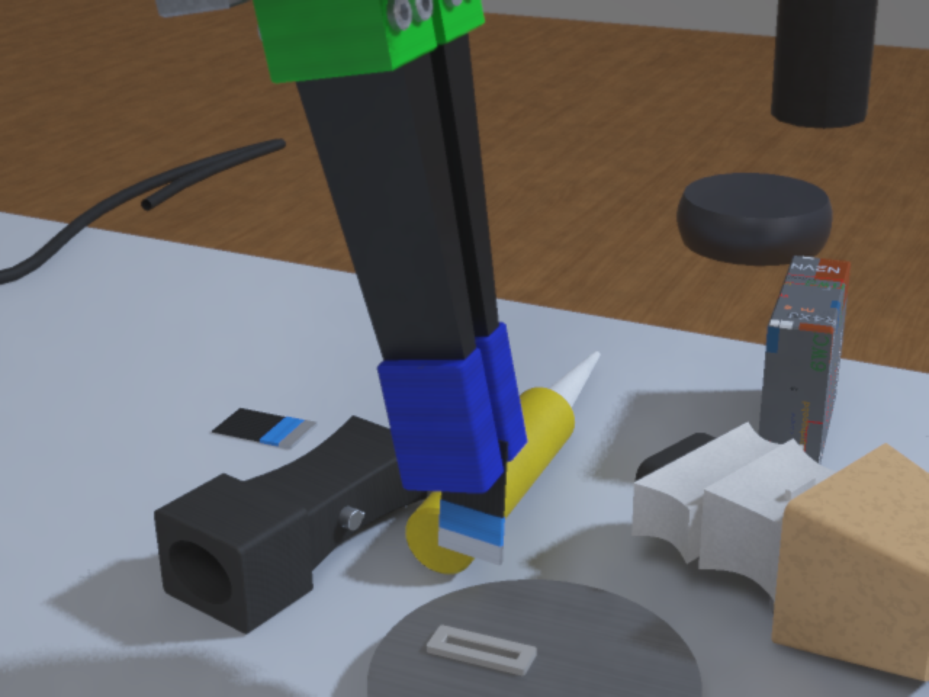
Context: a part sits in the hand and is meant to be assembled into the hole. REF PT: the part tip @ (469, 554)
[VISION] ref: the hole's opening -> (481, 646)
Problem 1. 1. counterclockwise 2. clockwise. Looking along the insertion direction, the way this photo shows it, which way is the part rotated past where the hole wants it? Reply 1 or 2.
2
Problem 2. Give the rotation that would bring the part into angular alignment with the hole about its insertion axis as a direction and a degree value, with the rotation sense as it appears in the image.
anticlockwise 13 deg
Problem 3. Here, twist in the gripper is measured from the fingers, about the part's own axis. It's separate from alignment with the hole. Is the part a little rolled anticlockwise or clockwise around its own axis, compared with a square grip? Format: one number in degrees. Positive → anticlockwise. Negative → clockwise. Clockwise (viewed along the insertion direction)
-11
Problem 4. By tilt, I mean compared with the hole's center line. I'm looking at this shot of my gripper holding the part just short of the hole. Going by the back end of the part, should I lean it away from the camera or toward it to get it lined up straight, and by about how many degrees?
Toward the camera, 9°
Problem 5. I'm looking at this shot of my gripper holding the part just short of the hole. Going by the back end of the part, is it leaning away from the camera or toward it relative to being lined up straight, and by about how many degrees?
Away from the camera, 9°
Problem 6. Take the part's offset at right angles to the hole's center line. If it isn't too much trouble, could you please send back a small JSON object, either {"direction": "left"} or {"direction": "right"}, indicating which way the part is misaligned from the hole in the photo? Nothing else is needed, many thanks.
{"direction": "left"}
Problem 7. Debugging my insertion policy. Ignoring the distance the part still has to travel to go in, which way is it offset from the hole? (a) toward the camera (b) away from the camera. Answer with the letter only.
b
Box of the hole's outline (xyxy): [443, 634, 519, 658]
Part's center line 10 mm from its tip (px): (472, 508)
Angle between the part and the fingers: 14°
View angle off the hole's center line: 53°
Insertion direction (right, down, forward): [0.02, 0.91, 0.42]
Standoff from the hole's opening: 22 mm
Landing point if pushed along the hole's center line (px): (471, 644)
